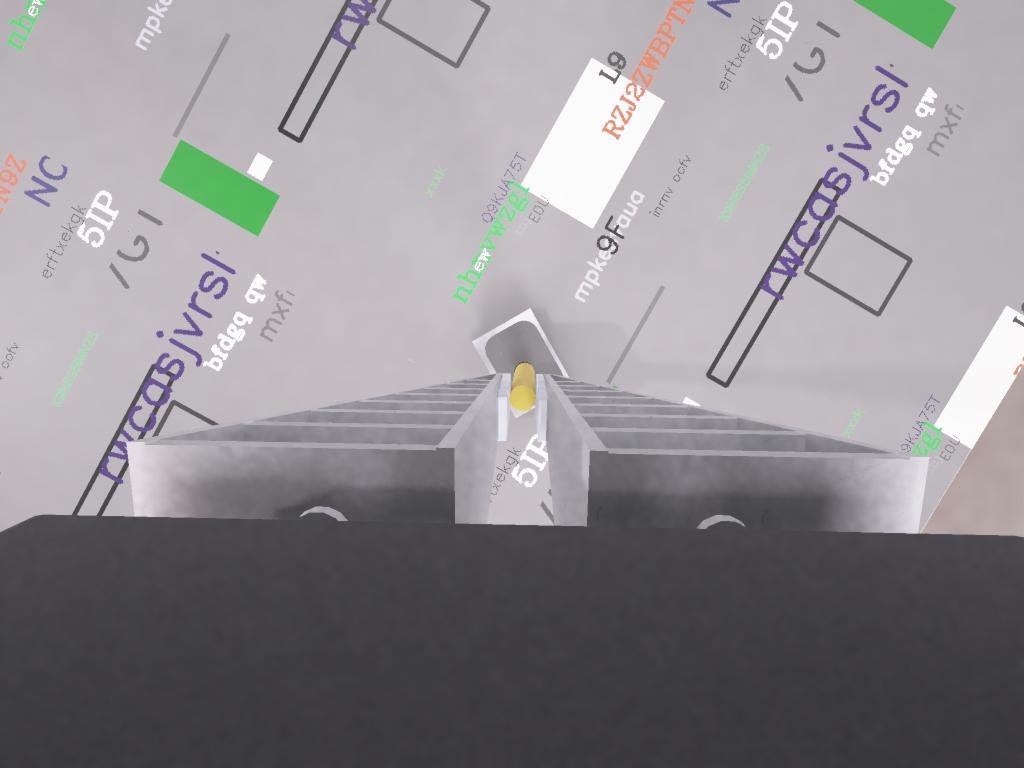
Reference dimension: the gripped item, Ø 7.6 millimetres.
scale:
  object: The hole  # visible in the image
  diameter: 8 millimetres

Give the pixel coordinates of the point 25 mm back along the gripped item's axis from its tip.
[523, 382]
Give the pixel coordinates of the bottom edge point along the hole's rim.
[524, 382]
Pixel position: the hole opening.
[524, 372]
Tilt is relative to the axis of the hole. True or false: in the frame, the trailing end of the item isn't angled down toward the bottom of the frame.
False
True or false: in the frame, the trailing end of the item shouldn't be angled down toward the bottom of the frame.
True
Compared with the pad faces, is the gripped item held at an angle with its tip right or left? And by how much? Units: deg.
1 degree right
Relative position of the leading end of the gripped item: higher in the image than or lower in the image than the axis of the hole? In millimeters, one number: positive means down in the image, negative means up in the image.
-0.1
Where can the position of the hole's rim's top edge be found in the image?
[524, 362]
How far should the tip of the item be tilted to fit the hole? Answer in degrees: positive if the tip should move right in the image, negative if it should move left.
-3°
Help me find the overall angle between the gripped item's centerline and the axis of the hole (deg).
6
